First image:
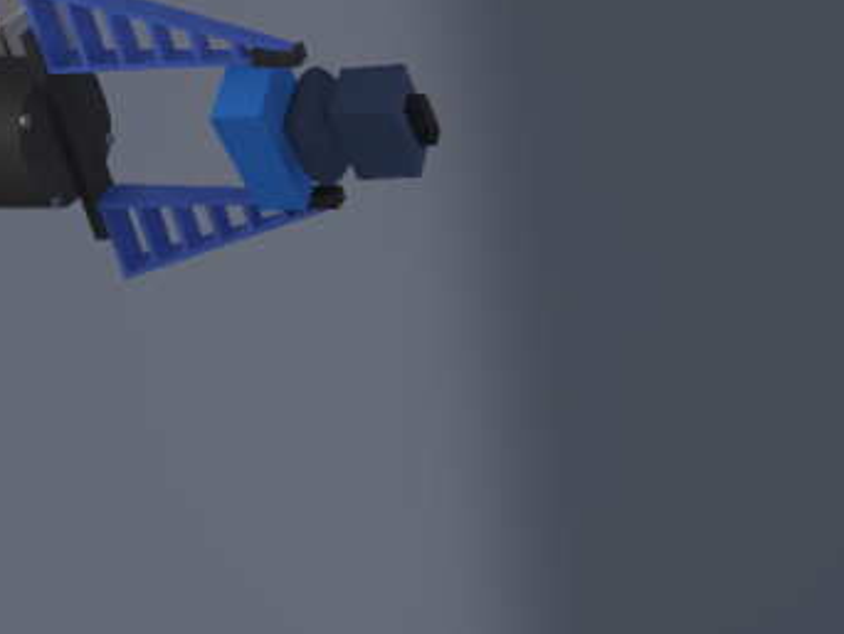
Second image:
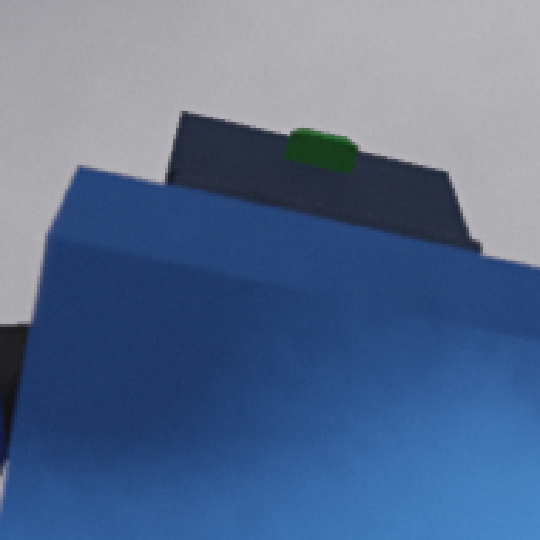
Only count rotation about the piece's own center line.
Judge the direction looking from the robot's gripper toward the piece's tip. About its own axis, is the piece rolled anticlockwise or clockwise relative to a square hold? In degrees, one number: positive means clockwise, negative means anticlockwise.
+17
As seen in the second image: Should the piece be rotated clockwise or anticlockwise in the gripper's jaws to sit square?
Anticlockwise
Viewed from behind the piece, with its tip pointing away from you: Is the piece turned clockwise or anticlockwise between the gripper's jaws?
Clockwise
